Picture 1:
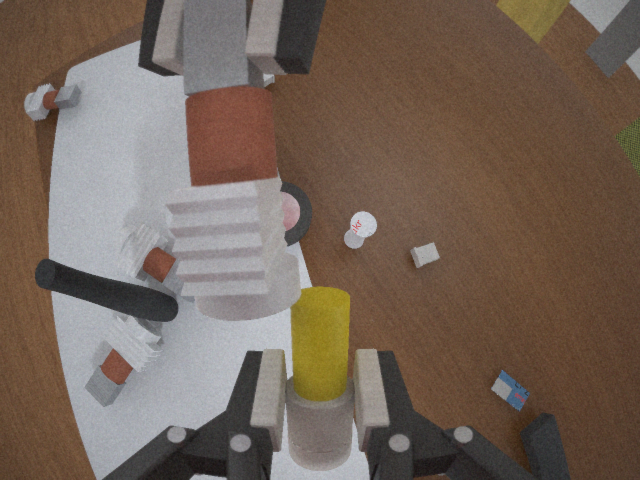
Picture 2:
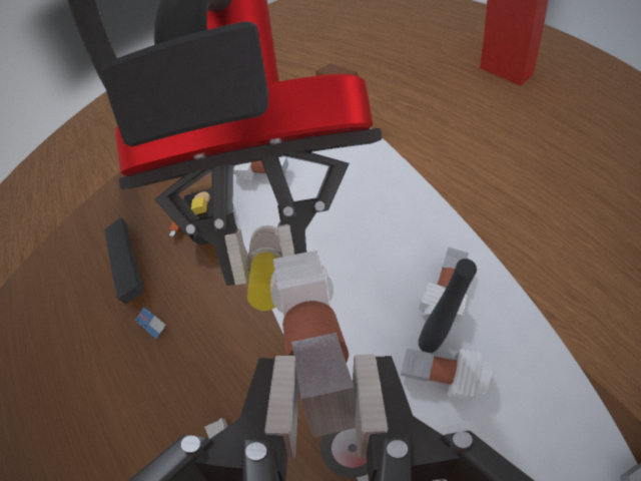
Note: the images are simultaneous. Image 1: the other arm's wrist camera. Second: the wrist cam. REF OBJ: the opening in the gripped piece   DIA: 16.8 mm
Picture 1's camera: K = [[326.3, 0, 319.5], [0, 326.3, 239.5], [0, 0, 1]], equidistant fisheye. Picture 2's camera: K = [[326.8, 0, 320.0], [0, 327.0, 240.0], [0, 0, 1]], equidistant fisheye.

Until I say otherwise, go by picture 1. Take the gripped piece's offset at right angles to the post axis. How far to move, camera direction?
4 mm away from the camera.

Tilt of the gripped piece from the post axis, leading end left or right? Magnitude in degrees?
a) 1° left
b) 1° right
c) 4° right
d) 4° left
c

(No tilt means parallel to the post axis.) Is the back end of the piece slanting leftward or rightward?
It slants leftward.

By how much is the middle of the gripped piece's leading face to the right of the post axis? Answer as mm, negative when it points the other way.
-18

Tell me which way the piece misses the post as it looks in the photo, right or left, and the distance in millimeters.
Left, 18 millimeters

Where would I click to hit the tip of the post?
[319, 296]

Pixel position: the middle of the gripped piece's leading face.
[248, 297]

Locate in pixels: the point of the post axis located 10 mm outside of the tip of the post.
[319, 259]

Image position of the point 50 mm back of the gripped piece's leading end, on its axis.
[228, 86]

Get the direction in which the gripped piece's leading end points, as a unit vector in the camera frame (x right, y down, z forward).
[0.07, 0.97, 0.23]

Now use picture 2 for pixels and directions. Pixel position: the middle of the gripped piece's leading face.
[300, 283]

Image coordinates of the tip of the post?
[264, 297]

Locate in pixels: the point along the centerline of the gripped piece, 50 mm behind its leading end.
[320, 366]

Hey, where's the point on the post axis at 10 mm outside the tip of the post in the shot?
[263, 311]

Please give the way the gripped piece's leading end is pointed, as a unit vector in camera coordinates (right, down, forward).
[-0.17, -0.41, 0.90]

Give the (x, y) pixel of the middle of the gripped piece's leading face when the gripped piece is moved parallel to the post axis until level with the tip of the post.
[300, 280]

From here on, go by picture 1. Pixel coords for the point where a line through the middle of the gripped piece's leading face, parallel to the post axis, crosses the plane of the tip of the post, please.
[248, 304]

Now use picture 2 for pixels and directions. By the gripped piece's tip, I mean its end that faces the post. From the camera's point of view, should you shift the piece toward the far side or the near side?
The far side
